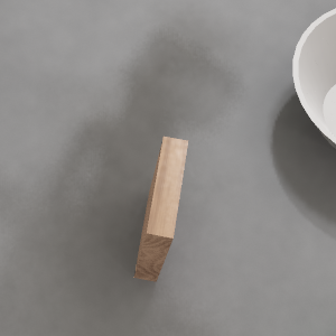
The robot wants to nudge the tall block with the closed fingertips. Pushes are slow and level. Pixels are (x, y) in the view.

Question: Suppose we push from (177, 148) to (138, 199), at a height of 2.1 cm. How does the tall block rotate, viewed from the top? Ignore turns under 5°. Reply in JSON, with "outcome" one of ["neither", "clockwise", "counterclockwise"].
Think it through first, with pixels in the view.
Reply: In the view, it goes mostly down.
The center of mass is at (159, 213). Projected to the push's height, it's at (156, 222).
The push's line passes left of the center of mass.
Pushing down, left of the center of mass, turns it counterclockwise.
Answer: {"outcome": "counterclockwise"}
